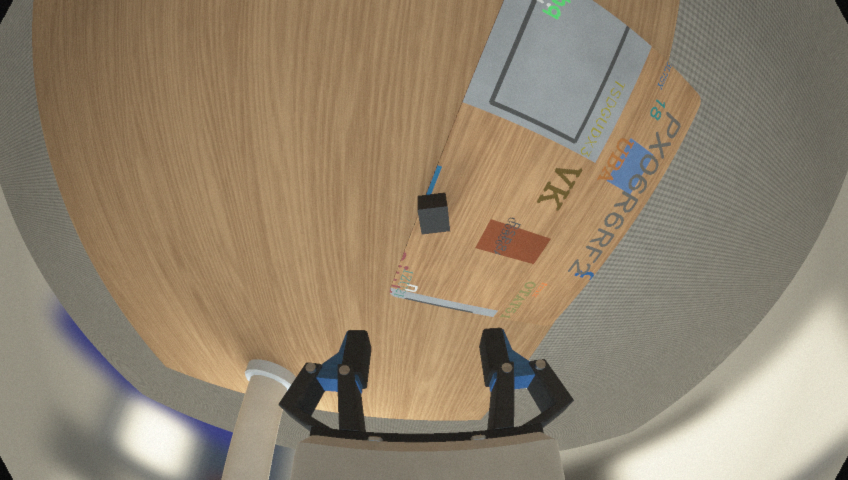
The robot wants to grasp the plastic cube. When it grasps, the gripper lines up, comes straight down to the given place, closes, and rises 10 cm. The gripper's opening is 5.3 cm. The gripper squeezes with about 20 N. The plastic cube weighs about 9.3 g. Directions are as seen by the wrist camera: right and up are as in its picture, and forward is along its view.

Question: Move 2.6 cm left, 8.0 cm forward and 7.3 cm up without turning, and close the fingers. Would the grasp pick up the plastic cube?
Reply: No.

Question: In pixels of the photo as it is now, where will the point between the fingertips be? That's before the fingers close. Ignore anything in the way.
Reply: (389, 204)
